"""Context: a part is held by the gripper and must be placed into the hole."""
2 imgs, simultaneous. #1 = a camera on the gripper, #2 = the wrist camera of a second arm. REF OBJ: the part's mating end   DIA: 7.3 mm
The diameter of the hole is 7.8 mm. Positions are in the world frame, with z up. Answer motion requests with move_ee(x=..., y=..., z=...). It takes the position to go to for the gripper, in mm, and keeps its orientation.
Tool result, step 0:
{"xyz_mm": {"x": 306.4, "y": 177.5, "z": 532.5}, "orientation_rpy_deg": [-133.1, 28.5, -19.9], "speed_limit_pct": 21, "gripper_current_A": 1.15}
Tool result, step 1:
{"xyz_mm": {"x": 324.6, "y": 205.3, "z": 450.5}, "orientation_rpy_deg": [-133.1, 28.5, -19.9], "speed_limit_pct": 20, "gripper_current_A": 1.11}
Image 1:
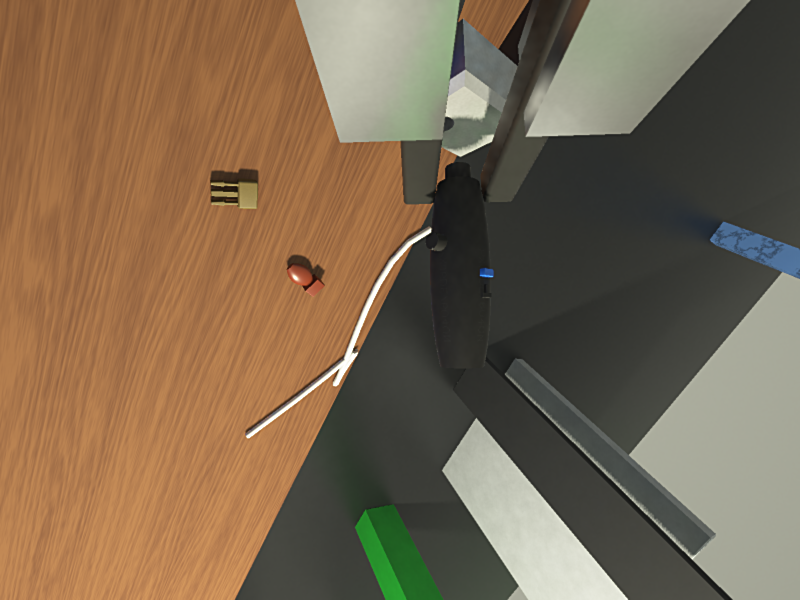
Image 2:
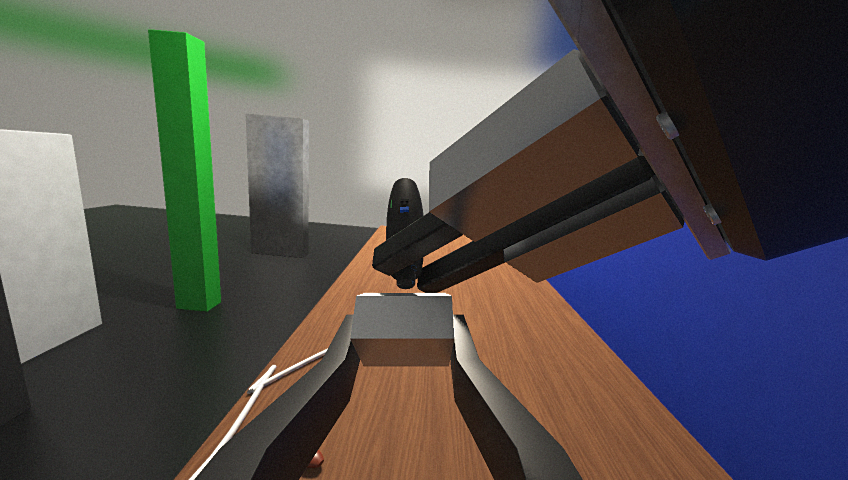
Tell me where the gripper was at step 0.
{"x": 306.4, "y": 177.5, "z": 532.5}
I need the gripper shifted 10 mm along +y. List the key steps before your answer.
Now at {"x": 324.6, "y": 205.3, "z": 450.5}
Move by {"x": 0.0, "y": 10.0, "z": 0.0}
x: 324.6 + 0.0 = 324.6
y: 205.3 + 10.0 = 215.3
z: 450.5 + 0.0 = 450.5
Answer: move_ee(x=324.6, y=215.3, z=450.5)
